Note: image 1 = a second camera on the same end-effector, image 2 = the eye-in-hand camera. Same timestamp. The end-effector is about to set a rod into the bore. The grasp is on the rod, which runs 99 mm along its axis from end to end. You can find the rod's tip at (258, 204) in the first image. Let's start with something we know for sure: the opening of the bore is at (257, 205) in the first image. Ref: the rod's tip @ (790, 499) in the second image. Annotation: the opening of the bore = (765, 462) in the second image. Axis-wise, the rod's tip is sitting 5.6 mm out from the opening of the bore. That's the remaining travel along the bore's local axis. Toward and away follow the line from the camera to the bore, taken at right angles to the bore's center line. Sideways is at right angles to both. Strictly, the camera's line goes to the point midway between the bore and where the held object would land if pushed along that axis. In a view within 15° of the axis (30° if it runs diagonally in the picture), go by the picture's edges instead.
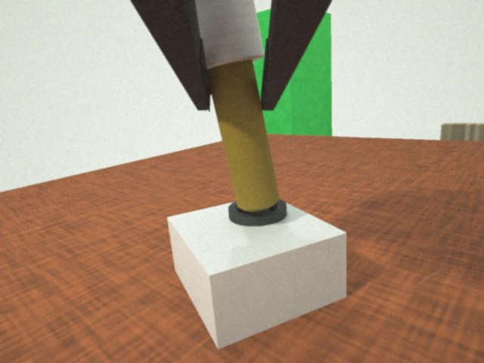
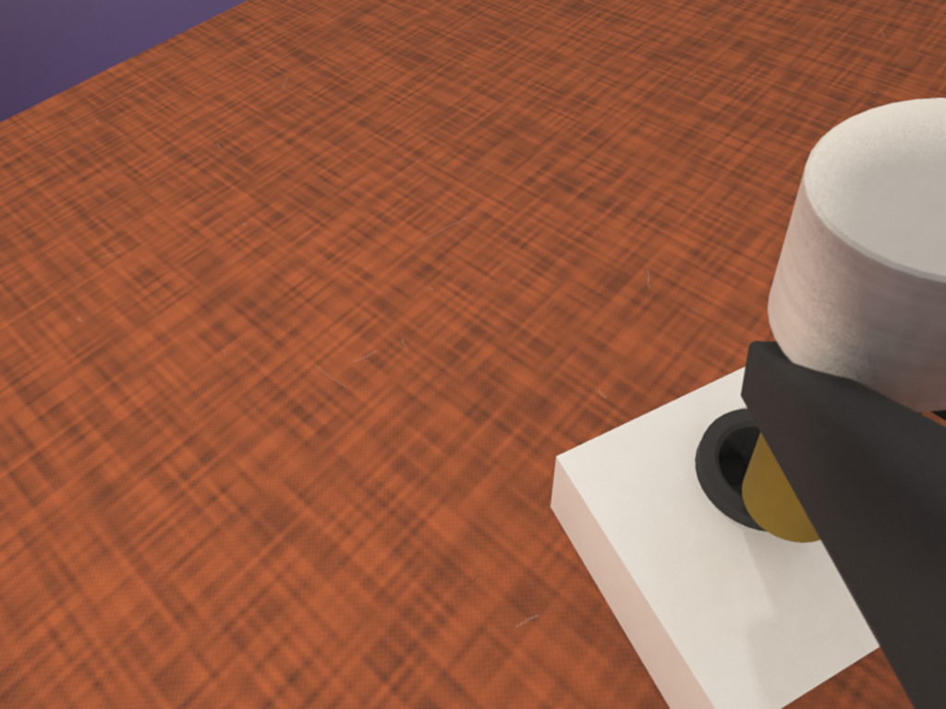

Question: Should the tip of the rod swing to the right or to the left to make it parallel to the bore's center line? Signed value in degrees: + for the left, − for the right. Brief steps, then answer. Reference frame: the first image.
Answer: Tip at (258, 204)
50 mm back along its center line: (238, 110)
If it were straight, that would be at (252, 108)
The difference has a component of 13.4 px to the left
At about 2.03 px/mm, that's 13.4 / 2.03 = 6.6 mm
Its top leans asin(6.6 / 50) = 8° that way, so its tip points to the right
Answer: 8
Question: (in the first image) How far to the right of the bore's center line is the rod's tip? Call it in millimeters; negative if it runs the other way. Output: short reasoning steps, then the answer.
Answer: Tip at (258, 204), bore at (257, 205)
Gap along the axis ≈ 5.6 mm
Pushed straight in, it lands at (259, 213)
Its miss has a component of 1.9 px to the right
Scale that way ≈ 1.8 px/mm
Offset = 1.9 / 1.8 = 1.1 mm
Answer: 1.1
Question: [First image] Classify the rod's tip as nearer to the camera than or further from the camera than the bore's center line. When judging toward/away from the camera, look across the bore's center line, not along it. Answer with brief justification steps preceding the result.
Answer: The first image: tip at (258, 204), bore at (257, 205)
The second image: tip at (790, 499), bore at (765, 462)
Let g be the gap along the axis, d the offset away from the first image's camera, and s the offset to the right in the first image
s ≈ 1.1 mm
In the first image it looks 0.9 mm out along the axis: 0.94 g + 0.34 d = 0.9
In the second image it looks 9.3 mm across the axis (right is positive): -0.66 d + 0.75 s = 9.3
Solving: g = 5.6 mm, d = -12.8 mm
Answer: nearer
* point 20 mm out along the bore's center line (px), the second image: (791, 425)
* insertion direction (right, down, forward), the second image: [0.05, 0.59, 0.81]
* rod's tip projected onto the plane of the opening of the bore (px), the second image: (783, 508)
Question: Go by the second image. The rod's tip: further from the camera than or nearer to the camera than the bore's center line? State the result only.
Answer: nearer
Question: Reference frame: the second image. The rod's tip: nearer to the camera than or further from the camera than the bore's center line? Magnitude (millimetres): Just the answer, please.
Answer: nearer, 8.5 mm
